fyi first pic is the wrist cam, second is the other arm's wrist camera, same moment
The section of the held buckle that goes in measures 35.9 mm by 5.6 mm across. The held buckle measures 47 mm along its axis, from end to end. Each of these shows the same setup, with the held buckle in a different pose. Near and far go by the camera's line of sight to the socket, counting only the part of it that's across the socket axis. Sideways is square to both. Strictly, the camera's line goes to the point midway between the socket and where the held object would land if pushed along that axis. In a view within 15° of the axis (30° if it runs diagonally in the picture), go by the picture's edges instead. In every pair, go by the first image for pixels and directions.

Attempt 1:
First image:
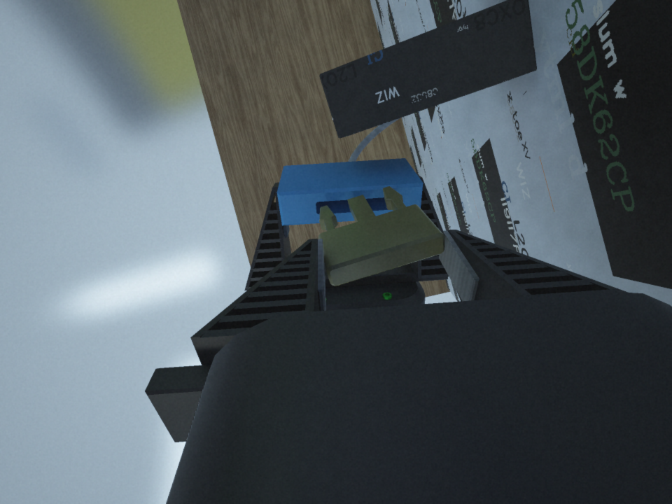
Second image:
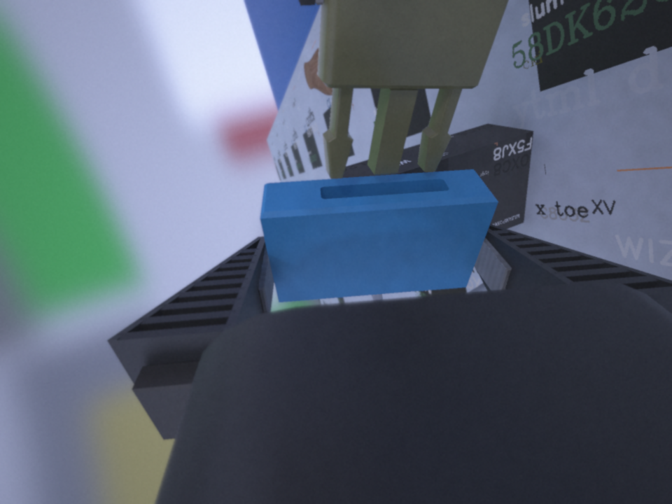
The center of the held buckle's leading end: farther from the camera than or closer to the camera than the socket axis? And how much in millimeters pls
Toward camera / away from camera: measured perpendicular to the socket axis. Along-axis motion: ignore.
3.5 mm closer
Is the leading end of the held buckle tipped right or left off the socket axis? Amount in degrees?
7° left
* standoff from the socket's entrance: 3.9 mm

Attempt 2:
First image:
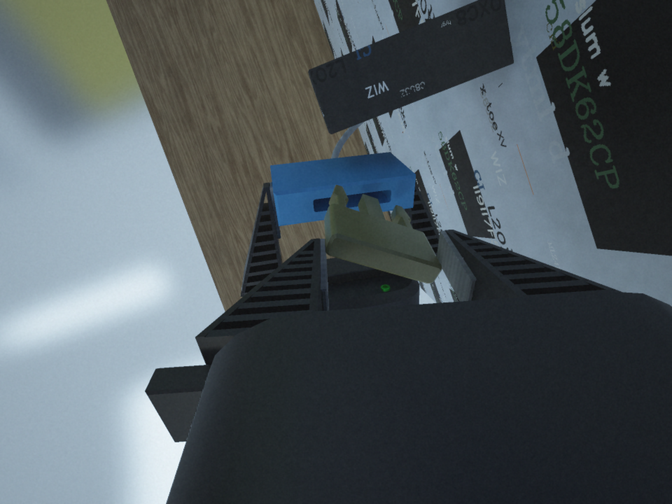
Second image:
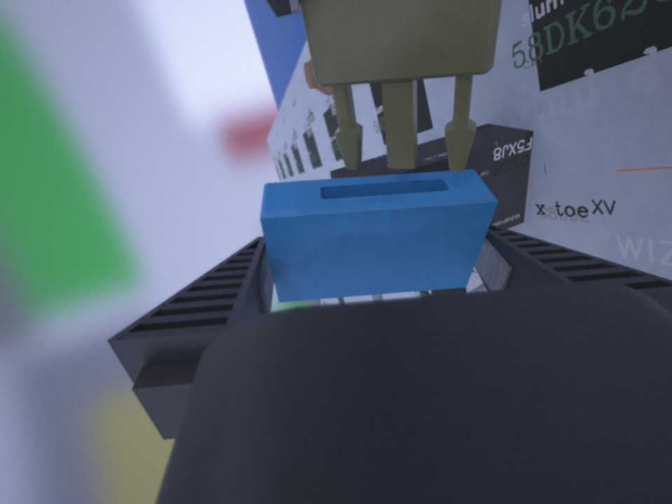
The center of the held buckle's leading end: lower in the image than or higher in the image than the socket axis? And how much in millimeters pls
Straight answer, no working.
2.0 mm higher
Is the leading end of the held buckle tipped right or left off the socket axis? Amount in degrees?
9° right
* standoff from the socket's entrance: 6.3 mm

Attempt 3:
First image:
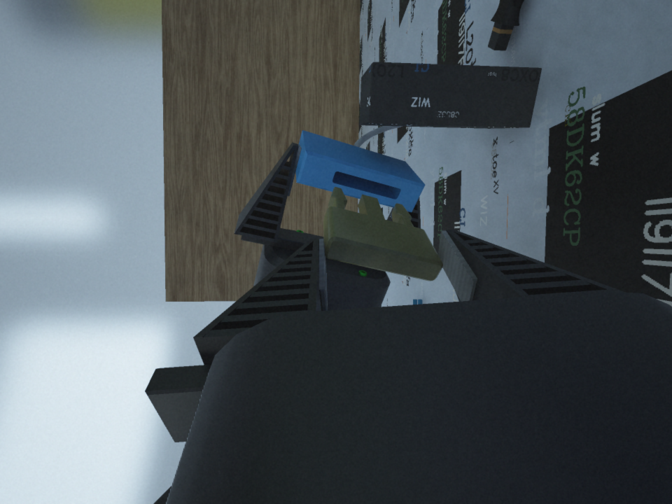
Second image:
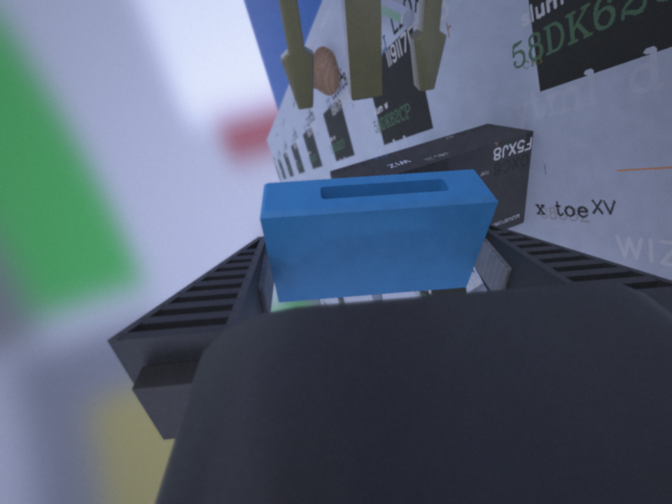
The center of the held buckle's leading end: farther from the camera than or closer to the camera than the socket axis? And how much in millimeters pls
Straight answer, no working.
5.7 mm closer
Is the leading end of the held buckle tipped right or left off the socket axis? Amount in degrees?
3° right
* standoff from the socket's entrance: 25.4 mm
